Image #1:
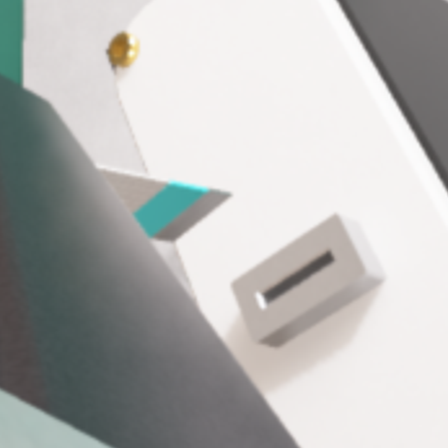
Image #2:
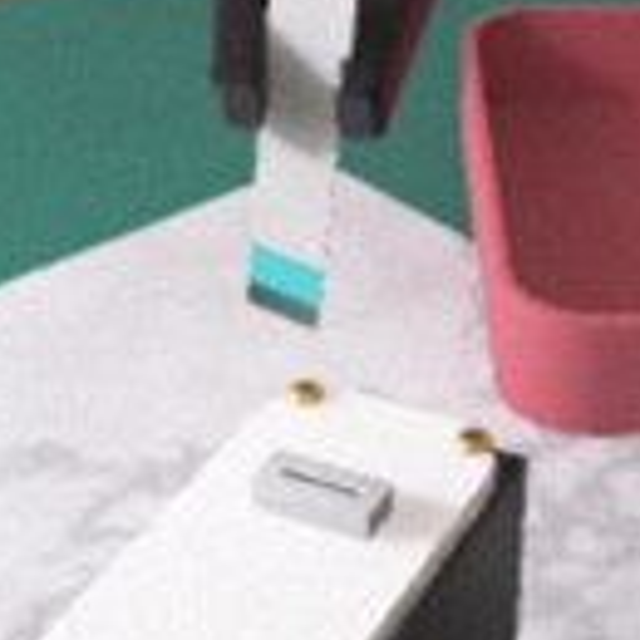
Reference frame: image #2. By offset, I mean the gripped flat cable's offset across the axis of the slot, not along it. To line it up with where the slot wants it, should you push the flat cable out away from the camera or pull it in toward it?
Pull in
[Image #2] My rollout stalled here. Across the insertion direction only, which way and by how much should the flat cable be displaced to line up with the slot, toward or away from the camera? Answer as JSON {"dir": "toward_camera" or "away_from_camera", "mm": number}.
{"dir": "toward_camera", "mm": 3}
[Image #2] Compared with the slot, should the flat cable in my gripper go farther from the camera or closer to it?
It should go closer to the camera.
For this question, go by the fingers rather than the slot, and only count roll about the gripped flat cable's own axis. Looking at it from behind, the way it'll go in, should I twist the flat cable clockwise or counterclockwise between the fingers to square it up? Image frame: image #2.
counterclockwise
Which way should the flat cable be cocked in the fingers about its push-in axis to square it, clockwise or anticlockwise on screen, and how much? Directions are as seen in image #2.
anticlockwise, 20°
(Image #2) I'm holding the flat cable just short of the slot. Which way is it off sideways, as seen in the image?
Left.
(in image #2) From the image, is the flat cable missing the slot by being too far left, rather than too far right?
Yes
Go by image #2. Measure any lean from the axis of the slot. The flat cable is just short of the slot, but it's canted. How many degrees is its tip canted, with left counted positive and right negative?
+7°
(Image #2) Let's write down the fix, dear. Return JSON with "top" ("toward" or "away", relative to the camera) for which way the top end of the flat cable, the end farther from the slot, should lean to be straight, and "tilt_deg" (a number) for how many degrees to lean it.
{"top": "away", "tilt_deg": 5}
